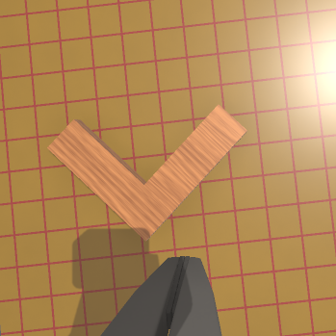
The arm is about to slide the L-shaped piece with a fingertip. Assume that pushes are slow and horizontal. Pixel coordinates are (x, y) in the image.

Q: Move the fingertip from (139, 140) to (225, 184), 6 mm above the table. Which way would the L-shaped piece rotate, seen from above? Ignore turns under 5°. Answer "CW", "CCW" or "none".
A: CW
